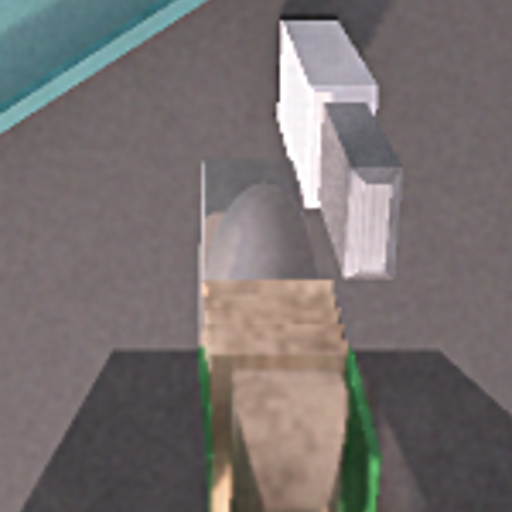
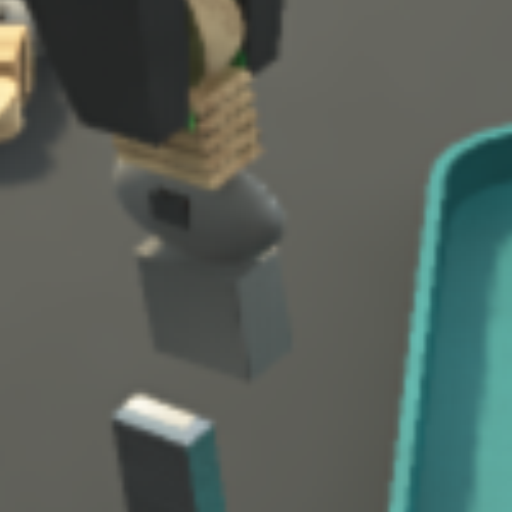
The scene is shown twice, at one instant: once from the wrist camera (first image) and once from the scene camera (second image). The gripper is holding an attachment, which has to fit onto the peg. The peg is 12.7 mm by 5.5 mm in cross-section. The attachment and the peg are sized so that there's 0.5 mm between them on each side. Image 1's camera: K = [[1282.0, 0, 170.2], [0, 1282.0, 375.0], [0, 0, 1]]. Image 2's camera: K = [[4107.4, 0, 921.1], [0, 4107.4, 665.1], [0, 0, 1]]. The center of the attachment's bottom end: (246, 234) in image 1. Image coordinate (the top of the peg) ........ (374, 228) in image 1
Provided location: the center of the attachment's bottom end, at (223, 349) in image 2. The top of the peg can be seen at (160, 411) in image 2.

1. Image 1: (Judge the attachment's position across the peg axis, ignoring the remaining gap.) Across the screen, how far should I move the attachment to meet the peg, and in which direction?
13.3 mm to the right
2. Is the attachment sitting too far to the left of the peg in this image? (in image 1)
Yes
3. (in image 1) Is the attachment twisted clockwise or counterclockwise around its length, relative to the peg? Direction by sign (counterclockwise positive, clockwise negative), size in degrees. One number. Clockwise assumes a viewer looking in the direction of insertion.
0
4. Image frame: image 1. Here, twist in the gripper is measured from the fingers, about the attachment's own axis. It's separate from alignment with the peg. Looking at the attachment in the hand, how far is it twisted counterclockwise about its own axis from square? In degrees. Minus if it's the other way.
0
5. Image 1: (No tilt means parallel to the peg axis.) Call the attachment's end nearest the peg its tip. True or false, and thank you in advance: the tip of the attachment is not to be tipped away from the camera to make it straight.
False
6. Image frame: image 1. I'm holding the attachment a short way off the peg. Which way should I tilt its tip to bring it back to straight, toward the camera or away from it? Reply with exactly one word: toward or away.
away
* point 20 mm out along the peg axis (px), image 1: (405, 300)
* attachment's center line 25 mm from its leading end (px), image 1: (260, 339)
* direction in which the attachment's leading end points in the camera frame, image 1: [0.00, -0.47, 0.88]
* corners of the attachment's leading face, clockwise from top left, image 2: (152, 351), (197, 315), (295, 347), (251, 384)
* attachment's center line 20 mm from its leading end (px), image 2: (201, 223)
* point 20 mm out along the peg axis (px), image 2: (141, 286)
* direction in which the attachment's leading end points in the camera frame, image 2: [0.04, 0.78, 0.62]
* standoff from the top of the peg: 1.5 mm
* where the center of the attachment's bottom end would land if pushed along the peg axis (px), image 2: (225, 358)
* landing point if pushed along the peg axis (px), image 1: (245, 229)
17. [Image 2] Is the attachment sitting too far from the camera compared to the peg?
Yes
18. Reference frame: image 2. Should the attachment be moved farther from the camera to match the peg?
No
